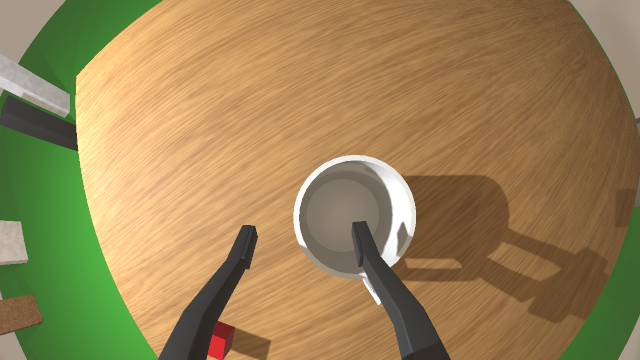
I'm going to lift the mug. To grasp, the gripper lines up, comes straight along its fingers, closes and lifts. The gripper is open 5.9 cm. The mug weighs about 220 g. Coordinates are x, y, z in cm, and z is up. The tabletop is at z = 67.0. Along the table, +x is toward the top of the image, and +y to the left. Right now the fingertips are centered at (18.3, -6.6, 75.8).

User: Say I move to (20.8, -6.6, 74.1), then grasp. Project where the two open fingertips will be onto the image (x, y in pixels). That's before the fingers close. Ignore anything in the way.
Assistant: (263, 193) and (347, 189)

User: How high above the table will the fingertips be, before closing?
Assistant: 7.1 cm

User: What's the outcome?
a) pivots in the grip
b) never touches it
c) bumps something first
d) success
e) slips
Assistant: d
